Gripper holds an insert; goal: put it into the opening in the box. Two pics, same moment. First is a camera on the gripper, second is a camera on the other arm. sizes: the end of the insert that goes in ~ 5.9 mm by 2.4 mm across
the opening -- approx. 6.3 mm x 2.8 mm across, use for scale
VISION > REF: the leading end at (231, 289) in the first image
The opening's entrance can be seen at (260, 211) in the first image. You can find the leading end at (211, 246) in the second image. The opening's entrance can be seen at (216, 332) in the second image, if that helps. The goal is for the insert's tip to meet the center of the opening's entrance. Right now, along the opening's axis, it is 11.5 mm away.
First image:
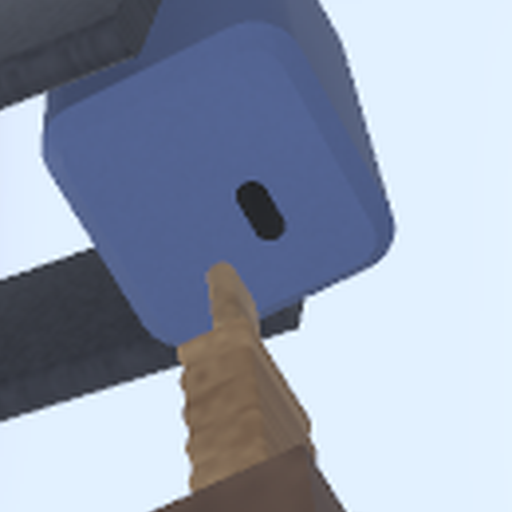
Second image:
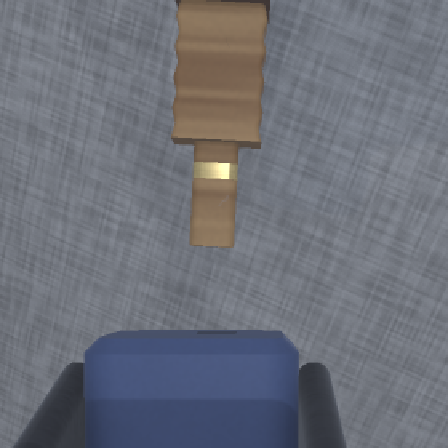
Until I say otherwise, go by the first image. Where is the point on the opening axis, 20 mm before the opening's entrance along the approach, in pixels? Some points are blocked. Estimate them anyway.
(278, 331)
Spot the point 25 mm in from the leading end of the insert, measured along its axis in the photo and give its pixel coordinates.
(258, 486)
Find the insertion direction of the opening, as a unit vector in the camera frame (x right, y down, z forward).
[0.02, -0.34, 0.94]
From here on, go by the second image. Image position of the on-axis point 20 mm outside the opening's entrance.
(216, 184)
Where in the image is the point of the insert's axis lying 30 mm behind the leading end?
(223, 13)
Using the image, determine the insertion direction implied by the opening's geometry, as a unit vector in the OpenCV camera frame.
[0.00, 1.00, 0.08]
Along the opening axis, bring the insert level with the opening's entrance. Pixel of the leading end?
(211, 334)
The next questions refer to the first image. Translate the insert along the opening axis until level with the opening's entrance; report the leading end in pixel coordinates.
(224, 222)
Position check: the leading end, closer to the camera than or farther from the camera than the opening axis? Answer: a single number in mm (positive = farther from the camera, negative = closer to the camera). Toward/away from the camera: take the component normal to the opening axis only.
+1
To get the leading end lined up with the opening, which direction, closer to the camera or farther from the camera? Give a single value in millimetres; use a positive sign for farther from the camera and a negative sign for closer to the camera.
-1
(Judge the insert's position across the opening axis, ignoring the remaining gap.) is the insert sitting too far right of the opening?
no
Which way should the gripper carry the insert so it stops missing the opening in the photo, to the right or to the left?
It should carry it to the right.
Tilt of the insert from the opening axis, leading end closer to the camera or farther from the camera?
closer
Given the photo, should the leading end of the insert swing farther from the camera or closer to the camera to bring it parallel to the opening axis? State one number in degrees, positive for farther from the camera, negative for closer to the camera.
+3
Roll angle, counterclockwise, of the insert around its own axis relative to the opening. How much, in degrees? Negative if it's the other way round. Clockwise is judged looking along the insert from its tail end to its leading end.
0
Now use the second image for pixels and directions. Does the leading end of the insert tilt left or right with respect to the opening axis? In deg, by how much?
left, 3 degrees
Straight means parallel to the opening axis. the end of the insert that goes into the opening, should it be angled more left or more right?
right
